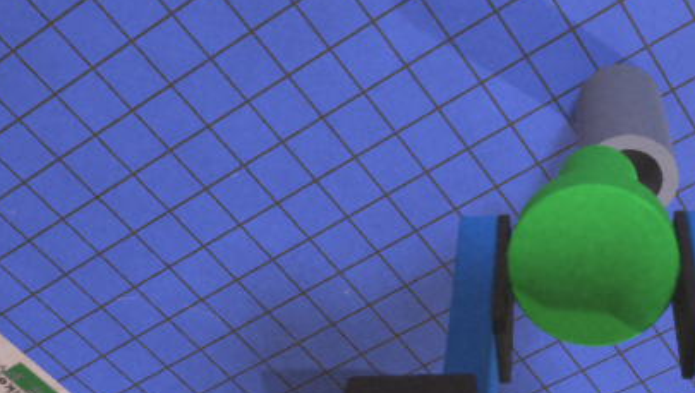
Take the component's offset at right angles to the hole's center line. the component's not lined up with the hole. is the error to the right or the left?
to the left
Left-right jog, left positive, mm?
-6.8 mm
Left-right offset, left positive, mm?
6.8 mm
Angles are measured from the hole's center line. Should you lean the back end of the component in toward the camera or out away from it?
away
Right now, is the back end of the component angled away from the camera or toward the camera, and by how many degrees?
Toward the camera, 13 degrees
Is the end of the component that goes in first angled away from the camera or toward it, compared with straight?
away
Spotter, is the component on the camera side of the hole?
Yes
